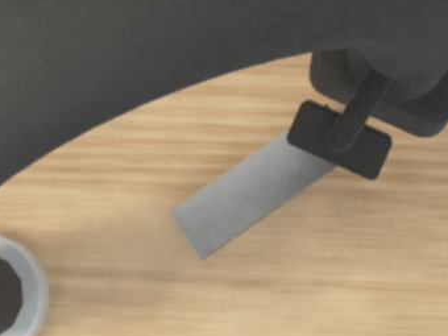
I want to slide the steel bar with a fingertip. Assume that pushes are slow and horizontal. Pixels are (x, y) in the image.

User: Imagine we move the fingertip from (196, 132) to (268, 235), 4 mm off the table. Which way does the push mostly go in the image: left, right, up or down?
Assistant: down

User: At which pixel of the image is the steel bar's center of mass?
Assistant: (264, 181)

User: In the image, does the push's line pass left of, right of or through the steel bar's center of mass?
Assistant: Left of it

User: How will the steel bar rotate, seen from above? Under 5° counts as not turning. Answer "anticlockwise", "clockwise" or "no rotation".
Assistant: anticlockwise
